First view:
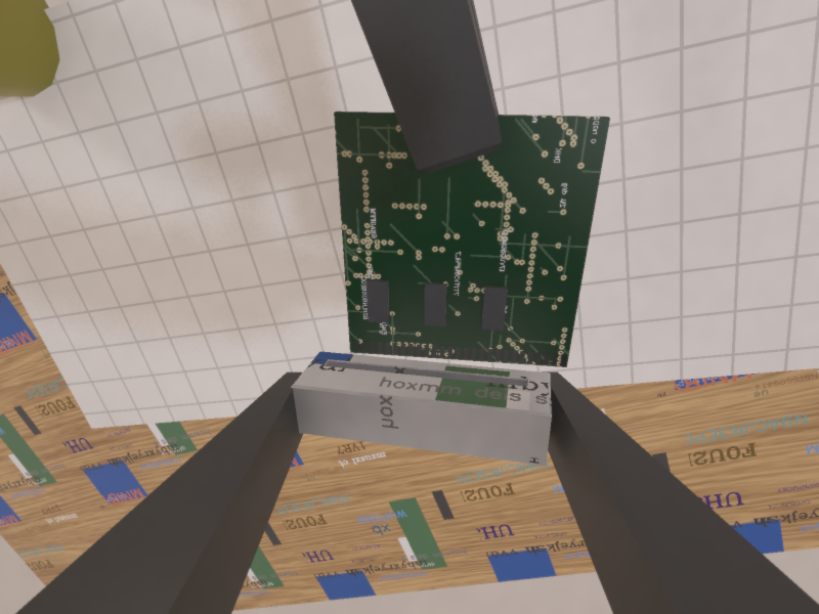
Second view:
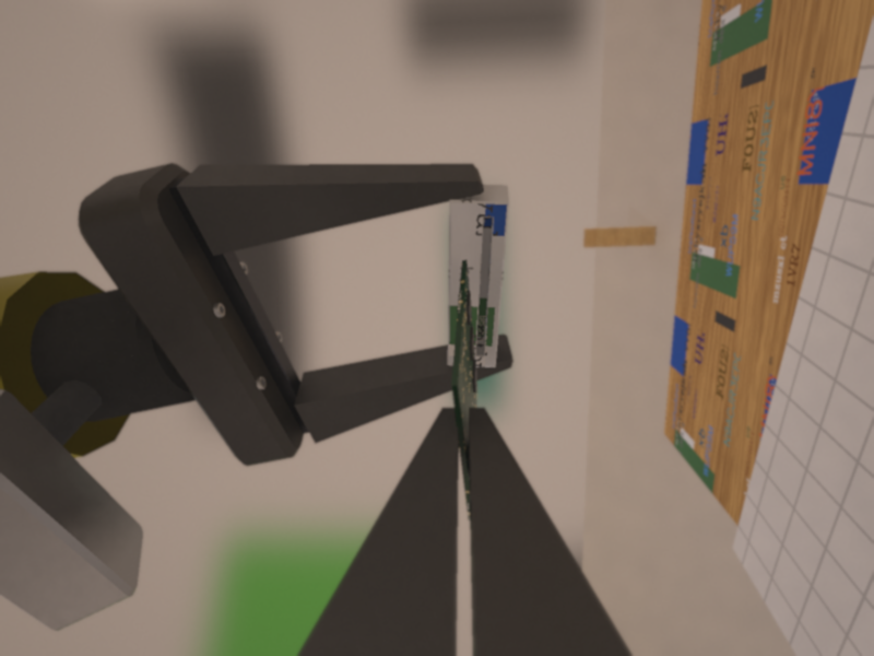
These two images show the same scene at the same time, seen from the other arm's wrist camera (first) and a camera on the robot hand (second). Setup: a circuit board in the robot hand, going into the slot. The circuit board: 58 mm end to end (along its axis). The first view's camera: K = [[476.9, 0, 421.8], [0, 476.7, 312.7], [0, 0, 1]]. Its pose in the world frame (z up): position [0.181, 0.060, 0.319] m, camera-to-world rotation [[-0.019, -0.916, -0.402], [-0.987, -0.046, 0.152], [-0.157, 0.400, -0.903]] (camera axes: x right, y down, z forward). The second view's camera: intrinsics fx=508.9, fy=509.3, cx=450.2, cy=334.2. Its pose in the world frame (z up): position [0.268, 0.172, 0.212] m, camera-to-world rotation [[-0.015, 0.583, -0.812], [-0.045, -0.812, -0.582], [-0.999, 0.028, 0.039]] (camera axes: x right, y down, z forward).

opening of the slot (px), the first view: (422, 372)
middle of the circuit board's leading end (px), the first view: (456, 358)
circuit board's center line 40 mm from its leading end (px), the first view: (463, 203)
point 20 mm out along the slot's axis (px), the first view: (421, 306)
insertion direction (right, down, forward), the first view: [0.03, 0.90, 0.44]
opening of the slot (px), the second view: (483, 293)
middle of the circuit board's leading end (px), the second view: (470, 328)
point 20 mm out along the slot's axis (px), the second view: (483, 325)
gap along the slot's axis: 8 mm
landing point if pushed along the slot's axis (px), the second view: (470, 315)
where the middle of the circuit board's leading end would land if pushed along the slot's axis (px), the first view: (456, 384)

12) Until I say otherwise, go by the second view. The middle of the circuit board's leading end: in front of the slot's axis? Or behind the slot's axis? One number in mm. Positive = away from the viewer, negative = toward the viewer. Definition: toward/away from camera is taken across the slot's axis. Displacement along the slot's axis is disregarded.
10

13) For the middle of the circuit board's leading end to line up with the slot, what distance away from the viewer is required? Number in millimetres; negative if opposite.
-10

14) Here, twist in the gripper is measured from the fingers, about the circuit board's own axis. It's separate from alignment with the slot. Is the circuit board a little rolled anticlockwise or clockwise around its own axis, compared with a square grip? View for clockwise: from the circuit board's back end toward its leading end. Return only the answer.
anticlockwise

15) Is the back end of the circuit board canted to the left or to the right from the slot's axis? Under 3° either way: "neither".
neither

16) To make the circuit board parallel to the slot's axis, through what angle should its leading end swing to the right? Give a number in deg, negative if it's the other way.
0

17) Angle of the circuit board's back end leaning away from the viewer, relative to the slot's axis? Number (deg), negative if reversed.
2

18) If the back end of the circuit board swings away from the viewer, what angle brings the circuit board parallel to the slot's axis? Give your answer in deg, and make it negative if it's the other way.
-2

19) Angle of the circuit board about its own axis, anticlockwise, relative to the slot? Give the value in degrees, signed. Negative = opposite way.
6

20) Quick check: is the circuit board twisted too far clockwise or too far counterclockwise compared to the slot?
counterclockwise

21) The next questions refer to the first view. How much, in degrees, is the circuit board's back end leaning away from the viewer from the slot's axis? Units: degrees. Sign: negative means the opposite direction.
-1

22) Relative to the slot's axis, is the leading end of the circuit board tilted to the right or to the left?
left

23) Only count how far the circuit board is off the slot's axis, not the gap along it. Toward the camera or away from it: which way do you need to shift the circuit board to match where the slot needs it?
Away

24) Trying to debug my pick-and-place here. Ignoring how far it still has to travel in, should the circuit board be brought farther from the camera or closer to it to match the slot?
Farther
